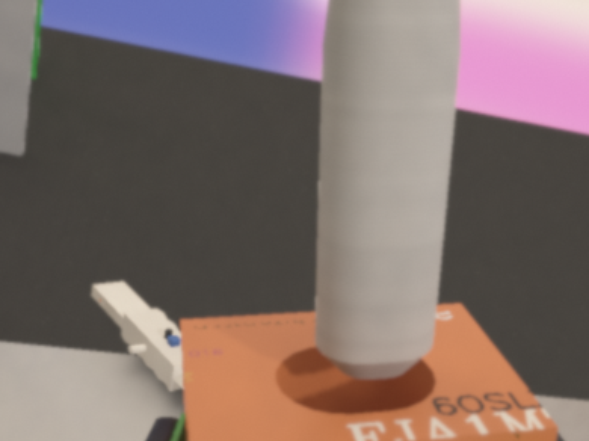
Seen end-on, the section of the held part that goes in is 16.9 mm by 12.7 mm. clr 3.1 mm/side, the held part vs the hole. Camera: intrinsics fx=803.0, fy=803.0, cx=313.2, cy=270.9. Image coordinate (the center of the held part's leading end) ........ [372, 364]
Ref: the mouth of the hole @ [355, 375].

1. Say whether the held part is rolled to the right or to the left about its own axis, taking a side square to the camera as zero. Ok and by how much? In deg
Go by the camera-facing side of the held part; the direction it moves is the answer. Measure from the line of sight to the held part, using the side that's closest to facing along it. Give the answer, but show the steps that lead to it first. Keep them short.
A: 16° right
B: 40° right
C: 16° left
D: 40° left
Across its leading end, its midline runs from [338, 367] to [405, 362]
Square to the camera, that would run from [337, 362] to [407, 367]
So it's rolled about 16° to the right
So: A
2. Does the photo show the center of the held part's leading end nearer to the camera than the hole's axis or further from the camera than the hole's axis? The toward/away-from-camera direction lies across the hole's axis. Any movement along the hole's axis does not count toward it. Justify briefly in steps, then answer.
Leading end at [372, 364], hole at [355, 375]
Gap along the axis ≈ 1.6 mm
Pushed straight in, it lands at [371, 374]
Its miss has a component of 2.7 px further from the camera
Scale that way ≈ 3.59 px/mm
Offset = 2.7 / 3.59 = 0.8 mm
So: Further
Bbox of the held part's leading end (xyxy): [337, 351, 406, 379]
